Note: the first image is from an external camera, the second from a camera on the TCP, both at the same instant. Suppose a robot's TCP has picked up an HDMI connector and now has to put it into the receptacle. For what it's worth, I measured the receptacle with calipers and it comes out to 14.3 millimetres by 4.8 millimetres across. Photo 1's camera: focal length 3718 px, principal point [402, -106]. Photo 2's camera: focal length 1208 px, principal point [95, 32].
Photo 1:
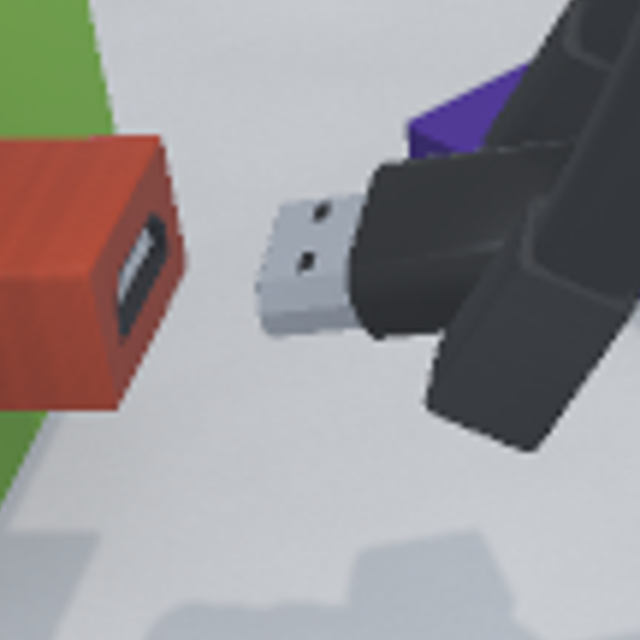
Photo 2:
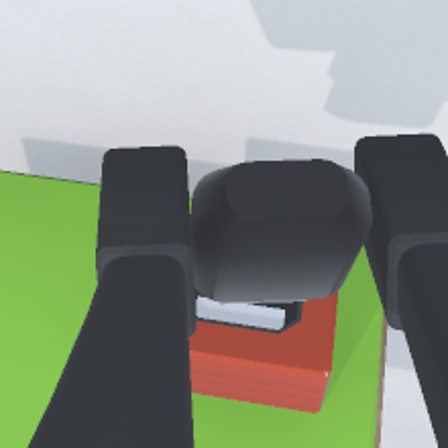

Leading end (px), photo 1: [276, 261]
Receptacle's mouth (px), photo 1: [140, 270]
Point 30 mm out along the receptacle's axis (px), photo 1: [479, 265]
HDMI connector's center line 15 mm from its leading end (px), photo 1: [441, 243]
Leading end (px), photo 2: [261, 284]
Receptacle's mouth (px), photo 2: [240, 305]
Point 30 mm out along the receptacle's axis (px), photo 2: [247, 200]
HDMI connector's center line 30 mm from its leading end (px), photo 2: [283, 203]
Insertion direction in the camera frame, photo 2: [0.07, 0.56, 0.83]
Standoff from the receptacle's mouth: 13.1 mm
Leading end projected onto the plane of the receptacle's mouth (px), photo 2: [257, 324]
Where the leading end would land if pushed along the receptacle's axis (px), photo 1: [129, 263]

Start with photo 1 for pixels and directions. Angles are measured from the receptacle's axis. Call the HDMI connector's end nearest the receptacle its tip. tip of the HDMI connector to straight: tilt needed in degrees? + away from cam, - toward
-6°

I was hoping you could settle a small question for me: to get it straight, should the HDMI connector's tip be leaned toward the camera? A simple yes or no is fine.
Yes

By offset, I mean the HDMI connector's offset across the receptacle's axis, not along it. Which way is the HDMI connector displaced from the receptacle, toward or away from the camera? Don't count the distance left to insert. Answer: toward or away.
toward

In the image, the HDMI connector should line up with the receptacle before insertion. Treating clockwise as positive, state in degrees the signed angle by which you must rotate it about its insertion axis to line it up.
+11°

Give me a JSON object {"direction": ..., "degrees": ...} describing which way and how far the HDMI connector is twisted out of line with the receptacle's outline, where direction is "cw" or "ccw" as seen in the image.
{"direction": "ccw", "degrees": 11}

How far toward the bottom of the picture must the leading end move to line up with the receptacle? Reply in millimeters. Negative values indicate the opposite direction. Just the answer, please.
0.6

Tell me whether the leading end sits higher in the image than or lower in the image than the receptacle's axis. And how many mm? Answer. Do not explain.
Higher, 0.6 mm

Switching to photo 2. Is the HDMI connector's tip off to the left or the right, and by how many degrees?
The left, 2°

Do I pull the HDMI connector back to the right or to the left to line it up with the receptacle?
left

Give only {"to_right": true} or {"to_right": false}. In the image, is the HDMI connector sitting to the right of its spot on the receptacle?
{"to_right": true}
